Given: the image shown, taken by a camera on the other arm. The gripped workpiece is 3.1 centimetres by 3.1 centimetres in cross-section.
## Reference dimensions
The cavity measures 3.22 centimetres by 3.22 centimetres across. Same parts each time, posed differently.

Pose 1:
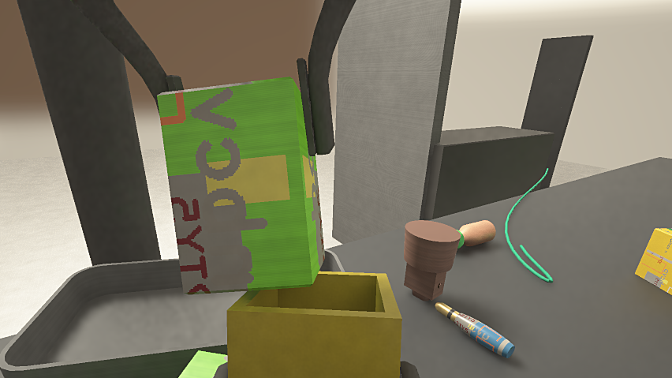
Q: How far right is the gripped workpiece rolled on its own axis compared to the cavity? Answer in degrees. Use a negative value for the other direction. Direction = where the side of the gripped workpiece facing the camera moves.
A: 0.0
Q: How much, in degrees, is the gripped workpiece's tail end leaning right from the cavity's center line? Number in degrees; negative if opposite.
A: -6.0
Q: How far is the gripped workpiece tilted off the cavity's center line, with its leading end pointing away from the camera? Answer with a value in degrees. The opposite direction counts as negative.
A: -1.7
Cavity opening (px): [321, 288]

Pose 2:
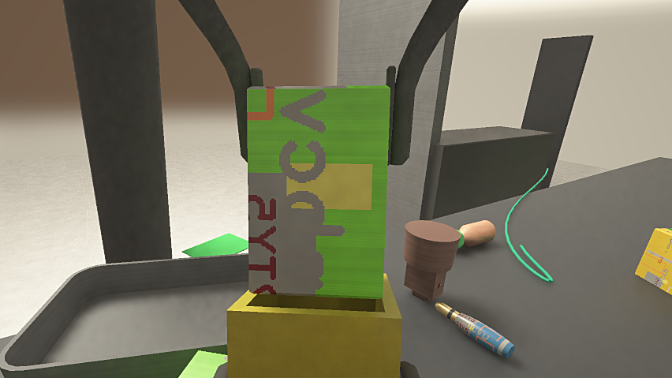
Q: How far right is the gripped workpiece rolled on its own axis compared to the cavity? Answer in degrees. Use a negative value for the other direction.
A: 0.0
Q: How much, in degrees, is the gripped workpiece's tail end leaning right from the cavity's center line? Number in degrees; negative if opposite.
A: 0.0
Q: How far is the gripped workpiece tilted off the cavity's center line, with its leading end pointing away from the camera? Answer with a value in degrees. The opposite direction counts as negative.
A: 0.0
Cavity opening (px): [321, 288]

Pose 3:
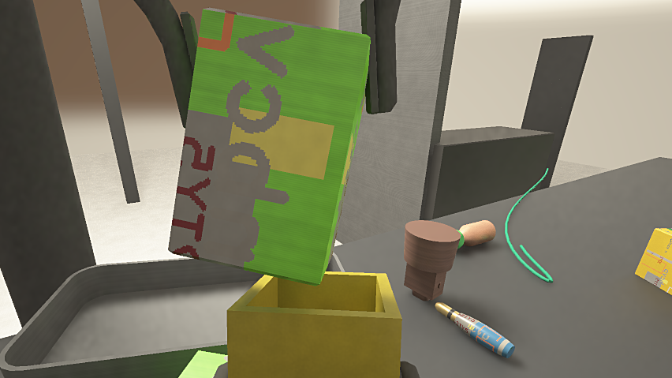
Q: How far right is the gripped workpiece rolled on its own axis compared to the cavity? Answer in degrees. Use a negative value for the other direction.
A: -0.6
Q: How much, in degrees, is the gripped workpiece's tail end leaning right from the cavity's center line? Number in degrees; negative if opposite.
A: +10.4
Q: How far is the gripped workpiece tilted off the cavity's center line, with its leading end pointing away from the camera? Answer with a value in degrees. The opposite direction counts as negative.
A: +1.7
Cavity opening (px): [321, 288]

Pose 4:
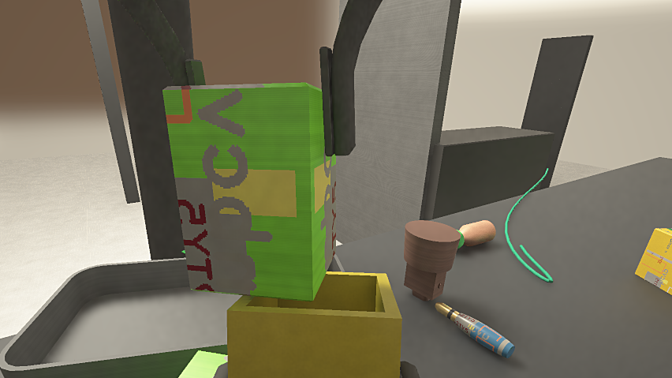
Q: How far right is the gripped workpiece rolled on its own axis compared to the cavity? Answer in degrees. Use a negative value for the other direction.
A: -6.1
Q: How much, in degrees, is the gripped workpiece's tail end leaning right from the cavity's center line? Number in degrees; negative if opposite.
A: -2.1
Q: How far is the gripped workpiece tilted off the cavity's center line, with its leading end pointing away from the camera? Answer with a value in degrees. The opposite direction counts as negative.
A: +10.5
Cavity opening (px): [321, 288]
